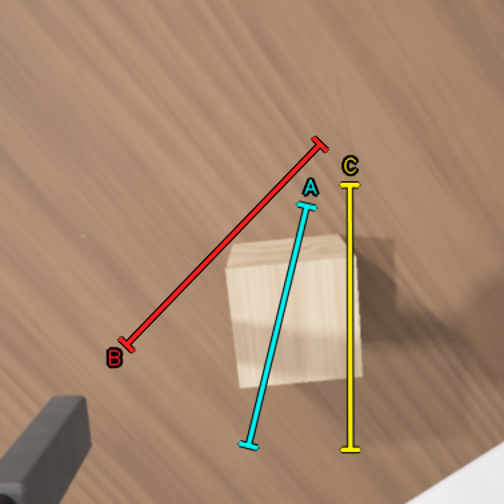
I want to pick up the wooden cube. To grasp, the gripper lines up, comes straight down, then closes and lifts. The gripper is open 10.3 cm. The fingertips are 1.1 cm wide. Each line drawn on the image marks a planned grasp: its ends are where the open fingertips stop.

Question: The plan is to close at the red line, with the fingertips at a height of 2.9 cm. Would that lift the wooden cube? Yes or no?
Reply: No
